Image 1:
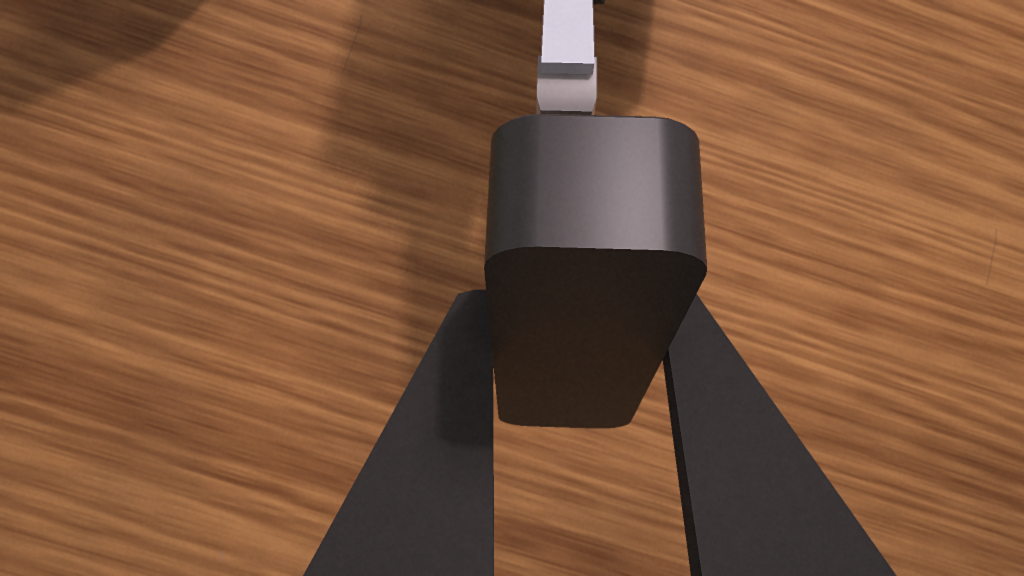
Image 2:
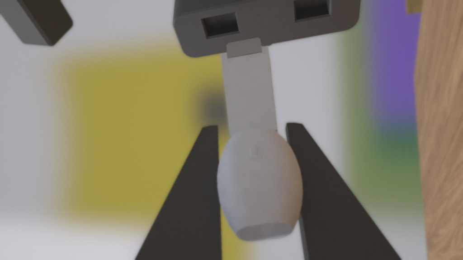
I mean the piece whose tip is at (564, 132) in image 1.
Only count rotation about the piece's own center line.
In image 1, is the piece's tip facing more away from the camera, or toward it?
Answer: Toward
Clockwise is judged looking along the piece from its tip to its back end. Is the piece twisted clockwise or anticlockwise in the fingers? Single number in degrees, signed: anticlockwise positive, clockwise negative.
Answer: -10.8
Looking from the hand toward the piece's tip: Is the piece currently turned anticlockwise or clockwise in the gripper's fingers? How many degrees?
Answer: Anticlockwise, 10.8 deg
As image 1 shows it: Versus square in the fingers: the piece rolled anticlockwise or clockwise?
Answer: Clockwise
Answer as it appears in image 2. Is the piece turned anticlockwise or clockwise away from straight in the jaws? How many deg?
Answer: Anticlockwise, 10.8 deg
